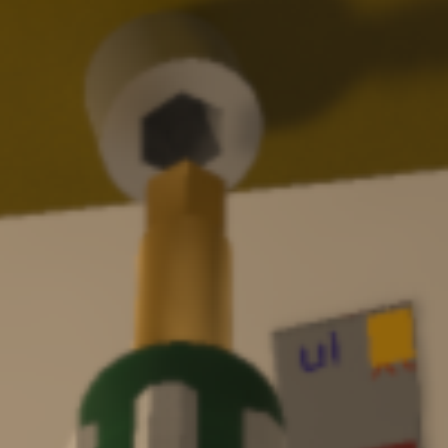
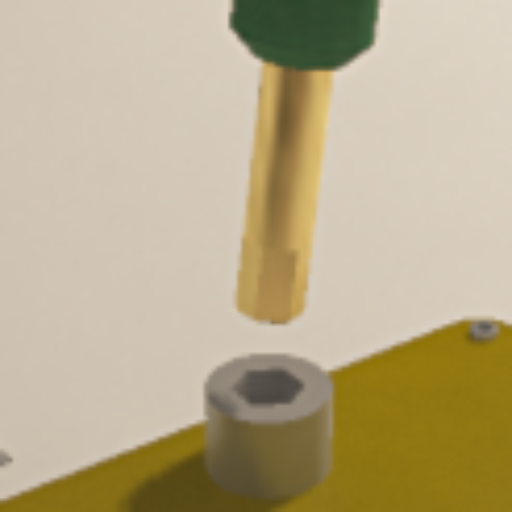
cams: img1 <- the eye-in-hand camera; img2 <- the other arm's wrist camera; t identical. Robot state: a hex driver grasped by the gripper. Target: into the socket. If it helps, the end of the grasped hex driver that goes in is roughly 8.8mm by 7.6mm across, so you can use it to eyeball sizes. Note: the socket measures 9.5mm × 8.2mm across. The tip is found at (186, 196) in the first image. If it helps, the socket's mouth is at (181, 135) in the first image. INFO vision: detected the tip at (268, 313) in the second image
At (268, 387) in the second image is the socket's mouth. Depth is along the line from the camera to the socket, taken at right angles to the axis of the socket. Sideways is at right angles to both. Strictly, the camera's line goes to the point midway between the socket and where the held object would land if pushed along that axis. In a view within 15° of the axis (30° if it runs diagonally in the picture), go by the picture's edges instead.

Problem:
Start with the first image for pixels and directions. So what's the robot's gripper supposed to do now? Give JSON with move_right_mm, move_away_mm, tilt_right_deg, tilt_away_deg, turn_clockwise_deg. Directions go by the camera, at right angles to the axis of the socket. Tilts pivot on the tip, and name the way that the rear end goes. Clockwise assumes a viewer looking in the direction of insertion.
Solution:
{"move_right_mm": 1.8, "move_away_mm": -1.1, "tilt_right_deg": 12, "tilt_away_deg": 0, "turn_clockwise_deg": -1}
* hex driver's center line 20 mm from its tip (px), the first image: (183, 317)
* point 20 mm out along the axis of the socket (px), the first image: (221, 232)
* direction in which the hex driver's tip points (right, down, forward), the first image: [0.07, -0.69, 0.72]
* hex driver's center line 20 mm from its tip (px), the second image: (287, 160)
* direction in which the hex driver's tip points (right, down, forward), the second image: [-0.14, 0.92, 0.36]
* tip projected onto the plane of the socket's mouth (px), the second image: (269, 378)
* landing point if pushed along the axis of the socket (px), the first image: (168, 152)
